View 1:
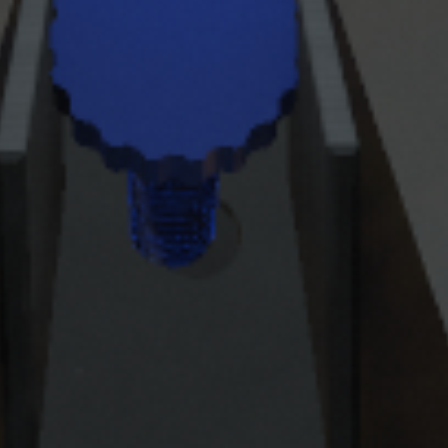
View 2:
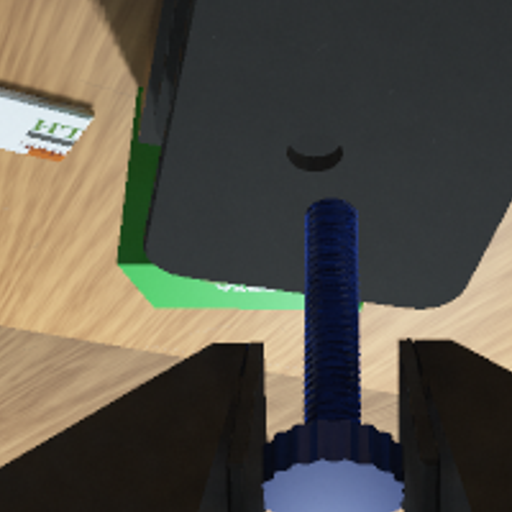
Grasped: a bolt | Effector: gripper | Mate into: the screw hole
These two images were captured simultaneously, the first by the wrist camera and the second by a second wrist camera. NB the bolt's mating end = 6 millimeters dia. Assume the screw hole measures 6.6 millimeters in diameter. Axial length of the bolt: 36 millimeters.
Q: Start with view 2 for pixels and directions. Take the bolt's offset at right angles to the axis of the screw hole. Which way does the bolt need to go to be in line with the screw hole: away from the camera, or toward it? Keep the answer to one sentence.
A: It needs to go away from the camera.

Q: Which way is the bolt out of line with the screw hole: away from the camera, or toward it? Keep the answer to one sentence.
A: It is out of line toward the camera.
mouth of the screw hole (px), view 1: x=196, y=235
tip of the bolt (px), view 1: x=172, y=227
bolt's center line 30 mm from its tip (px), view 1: x=174, y=74
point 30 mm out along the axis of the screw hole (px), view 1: x=203, y=95
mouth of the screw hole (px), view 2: x=314, y=153
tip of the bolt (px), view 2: x=331, y=214
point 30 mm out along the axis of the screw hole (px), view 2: x=314, y=363
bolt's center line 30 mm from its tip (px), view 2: x=332, y=445
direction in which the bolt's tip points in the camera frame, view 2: [0.00, -0.83, 0.56]
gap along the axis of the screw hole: 12.0 mm
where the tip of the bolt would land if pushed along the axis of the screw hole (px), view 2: x=330, y=135
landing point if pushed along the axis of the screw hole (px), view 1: x=171, y=275
